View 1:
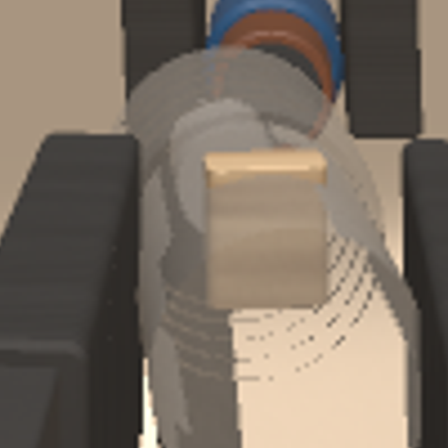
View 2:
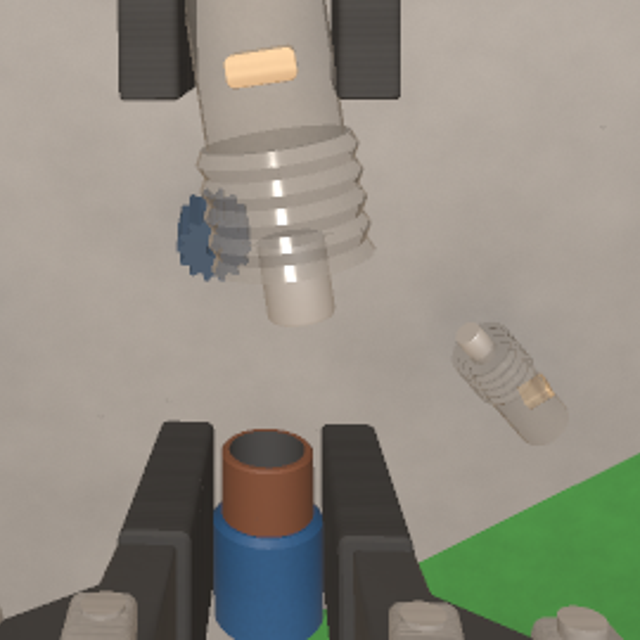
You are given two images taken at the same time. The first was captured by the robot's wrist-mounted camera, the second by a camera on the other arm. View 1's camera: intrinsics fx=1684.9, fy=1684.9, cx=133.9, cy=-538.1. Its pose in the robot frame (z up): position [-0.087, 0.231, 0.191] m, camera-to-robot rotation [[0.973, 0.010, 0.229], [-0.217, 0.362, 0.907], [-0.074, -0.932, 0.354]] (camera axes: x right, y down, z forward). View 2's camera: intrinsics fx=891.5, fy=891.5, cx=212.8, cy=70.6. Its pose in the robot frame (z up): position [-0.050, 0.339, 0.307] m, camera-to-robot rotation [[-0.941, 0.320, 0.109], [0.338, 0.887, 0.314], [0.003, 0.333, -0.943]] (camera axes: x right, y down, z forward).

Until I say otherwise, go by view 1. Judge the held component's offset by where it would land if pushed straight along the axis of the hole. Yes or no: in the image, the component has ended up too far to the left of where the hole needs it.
Yes
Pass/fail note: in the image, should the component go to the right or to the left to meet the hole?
To the right
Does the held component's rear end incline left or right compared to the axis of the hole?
right
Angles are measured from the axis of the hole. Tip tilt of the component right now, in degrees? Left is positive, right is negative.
+8°
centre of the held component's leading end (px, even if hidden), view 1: [218, 146]
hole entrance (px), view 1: [272, 93]
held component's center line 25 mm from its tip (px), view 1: [245, 230]
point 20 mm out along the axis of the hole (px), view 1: [271, 147]
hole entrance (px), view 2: [267, 448]
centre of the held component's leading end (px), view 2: [301, 314]
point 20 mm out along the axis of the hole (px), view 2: [265, 327]
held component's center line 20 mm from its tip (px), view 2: [283, 192]
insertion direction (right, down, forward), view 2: [0.01, 1.00, 0.06]
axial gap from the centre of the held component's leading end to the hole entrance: 22.6 mm
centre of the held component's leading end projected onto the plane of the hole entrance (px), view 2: [302, 452]
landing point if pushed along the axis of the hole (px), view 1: [225, 85]
